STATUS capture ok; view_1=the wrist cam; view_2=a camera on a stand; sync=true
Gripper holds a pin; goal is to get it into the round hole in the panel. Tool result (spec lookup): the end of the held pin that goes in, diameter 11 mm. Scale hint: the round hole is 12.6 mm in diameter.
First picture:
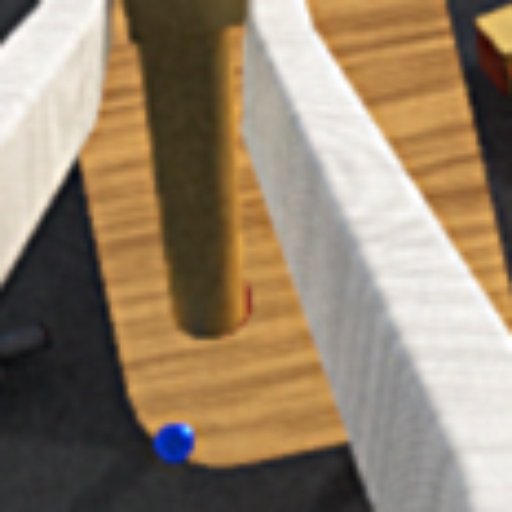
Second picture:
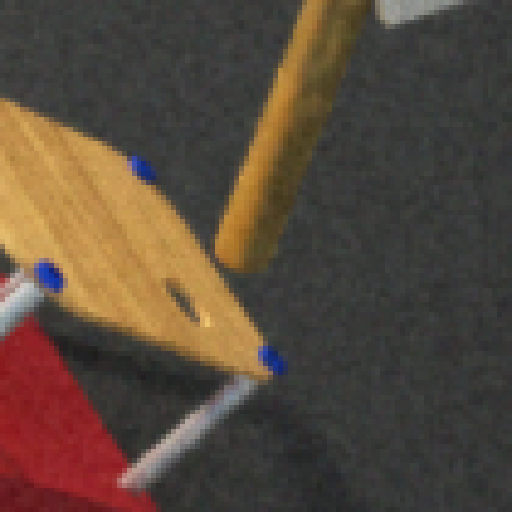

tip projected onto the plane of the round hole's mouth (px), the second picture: (187, 302)
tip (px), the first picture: (208, 308)
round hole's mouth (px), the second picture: (186, 301)
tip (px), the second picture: (242, 253)
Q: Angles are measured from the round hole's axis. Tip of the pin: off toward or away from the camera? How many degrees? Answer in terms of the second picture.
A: Away, 27°
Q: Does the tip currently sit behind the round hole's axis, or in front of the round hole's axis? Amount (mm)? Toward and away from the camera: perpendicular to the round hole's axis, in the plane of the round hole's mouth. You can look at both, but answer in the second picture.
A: 0.3 mm behind
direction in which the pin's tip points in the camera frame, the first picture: [0.01, 0.72, 0.70]
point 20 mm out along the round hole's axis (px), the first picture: (206, 308)
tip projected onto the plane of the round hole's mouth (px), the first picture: (211, 303)
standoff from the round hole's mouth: 14.4 mm
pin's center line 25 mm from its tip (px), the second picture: (280, 154)
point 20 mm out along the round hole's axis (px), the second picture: (262, 233)
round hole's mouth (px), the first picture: (212, 300)
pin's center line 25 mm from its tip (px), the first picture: (199, 216)
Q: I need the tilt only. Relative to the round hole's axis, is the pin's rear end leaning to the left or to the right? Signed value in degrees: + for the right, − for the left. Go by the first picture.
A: -1
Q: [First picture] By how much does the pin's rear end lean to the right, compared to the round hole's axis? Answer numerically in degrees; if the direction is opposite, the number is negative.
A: -1
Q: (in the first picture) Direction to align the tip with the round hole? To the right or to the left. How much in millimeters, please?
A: 0.0 mm
